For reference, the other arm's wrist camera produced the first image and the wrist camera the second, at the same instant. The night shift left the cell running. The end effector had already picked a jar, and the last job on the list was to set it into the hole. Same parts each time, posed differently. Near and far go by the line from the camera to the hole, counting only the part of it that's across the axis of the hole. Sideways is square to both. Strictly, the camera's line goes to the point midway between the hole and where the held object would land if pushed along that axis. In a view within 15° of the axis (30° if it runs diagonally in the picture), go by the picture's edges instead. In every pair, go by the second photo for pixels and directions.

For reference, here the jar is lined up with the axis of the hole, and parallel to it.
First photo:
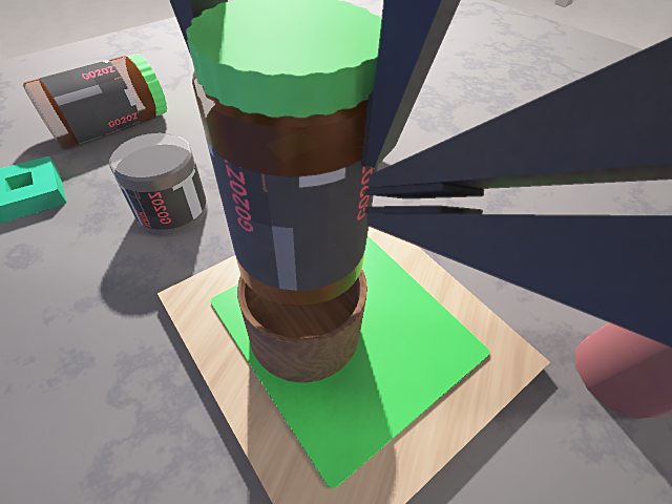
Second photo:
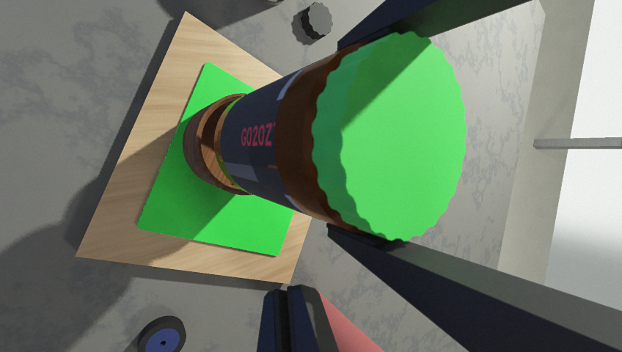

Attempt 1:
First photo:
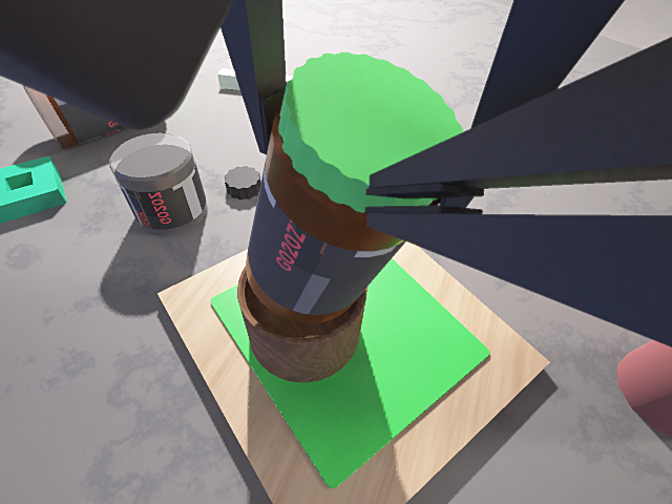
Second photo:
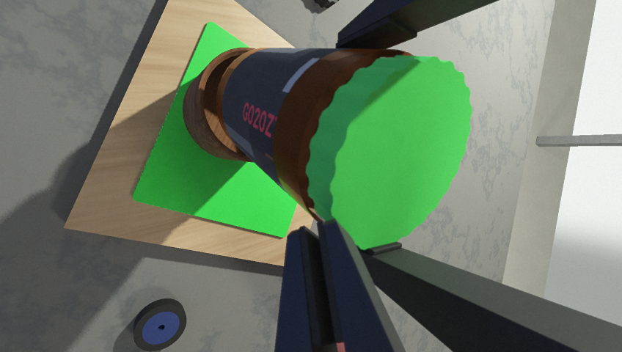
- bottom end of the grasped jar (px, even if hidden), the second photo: (268, 104)
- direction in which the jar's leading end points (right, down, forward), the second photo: [-0.53, -0.38, 0.76]

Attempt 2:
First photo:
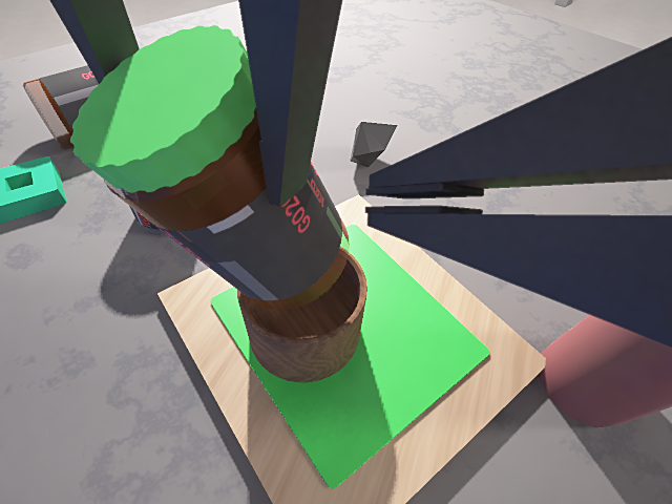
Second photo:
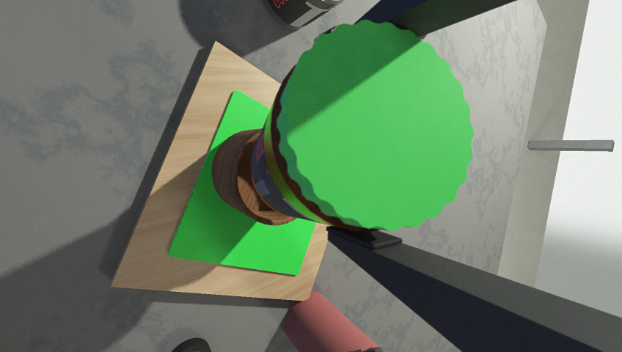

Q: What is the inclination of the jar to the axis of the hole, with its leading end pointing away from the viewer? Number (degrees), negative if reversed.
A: +20.6
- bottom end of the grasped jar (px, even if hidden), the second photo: (298, 169)
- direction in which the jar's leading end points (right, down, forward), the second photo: [-0.29, 0.10, 0.95]

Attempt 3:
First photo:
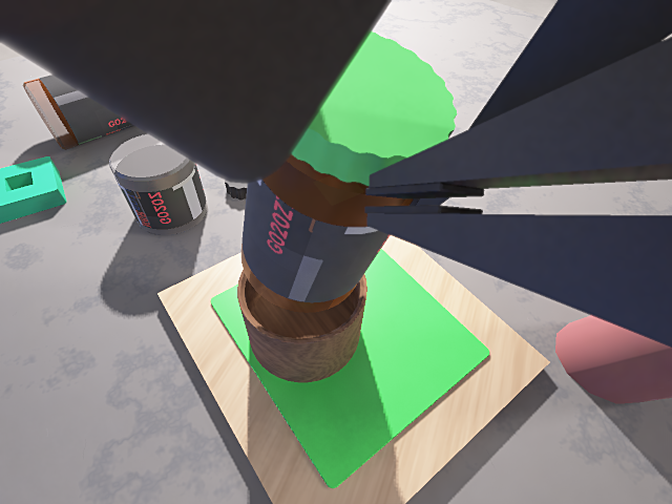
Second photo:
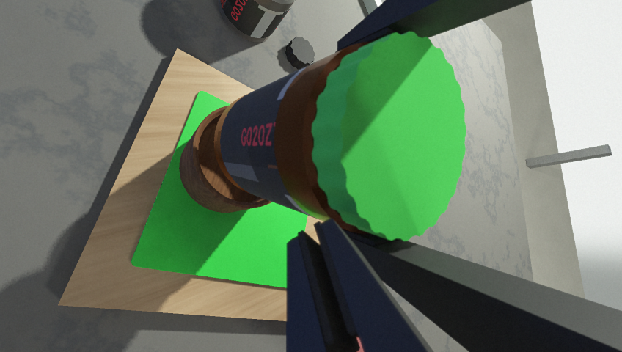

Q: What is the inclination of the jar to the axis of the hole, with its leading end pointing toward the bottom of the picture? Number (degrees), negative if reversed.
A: -14.9
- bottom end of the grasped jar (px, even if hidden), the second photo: (264, 145)
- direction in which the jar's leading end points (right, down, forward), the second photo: [-0.57, -0.09, 0.82]

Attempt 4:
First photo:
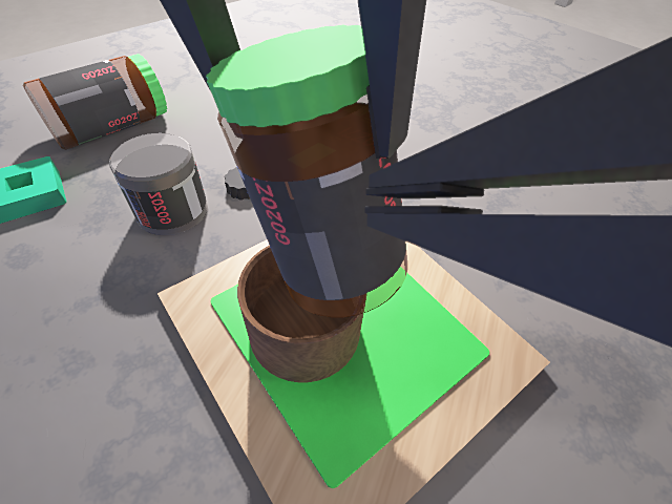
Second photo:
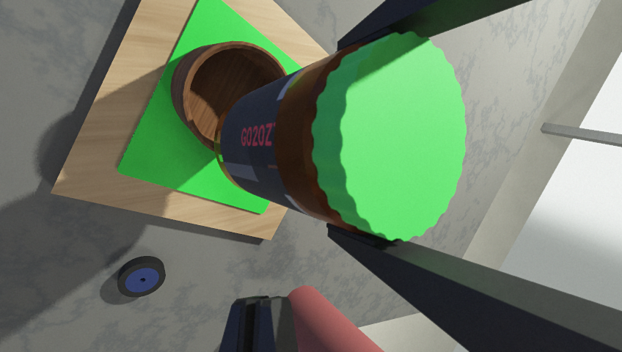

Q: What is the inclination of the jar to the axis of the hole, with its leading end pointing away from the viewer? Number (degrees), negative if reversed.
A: +5.8
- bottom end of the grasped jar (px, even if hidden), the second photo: (264, 145)
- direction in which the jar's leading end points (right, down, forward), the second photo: [-0.57, -0.09, 0.82]
